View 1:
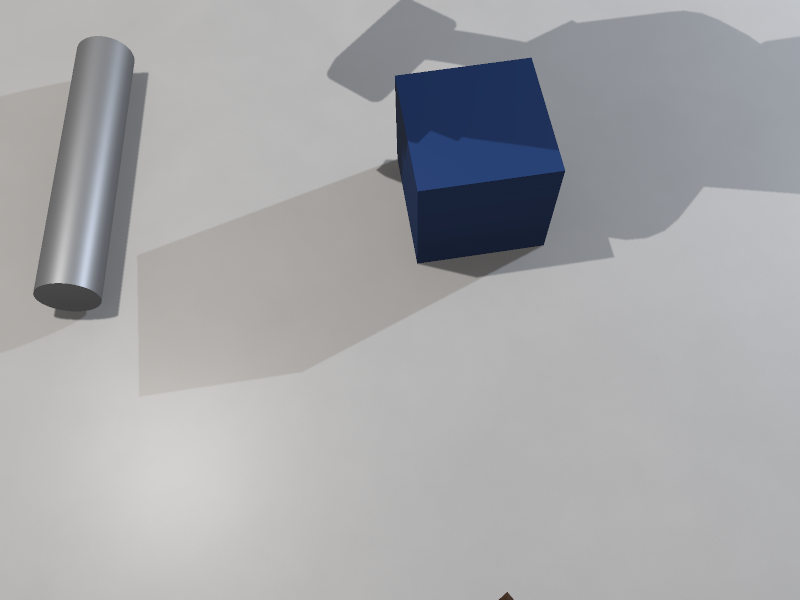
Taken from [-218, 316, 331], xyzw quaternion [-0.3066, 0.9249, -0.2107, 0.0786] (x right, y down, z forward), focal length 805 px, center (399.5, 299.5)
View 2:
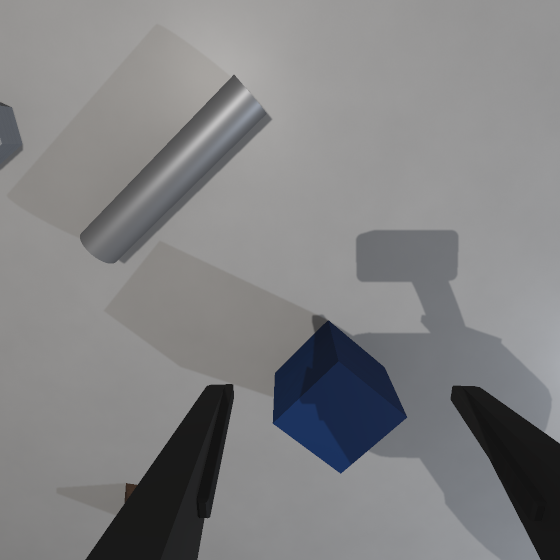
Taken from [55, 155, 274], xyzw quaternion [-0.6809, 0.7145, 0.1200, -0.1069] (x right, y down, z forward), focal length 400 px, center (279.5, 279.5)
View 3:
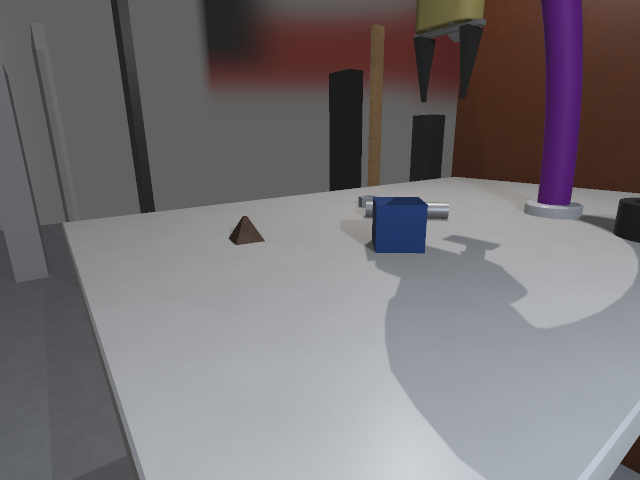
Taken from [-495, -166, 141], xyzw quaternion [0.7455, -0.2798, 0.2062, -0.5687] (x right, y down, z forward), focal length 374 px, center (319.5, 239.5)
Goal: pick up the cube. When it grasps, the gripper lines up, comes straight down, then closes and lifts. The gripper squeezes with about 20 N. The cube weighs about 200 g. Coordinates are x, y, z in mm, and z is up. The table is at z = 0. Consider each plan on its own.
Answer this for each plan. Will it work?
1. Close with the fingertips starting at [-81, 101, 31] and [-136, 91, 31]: No.
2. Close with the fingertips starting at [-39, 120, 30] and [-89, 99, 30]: No.
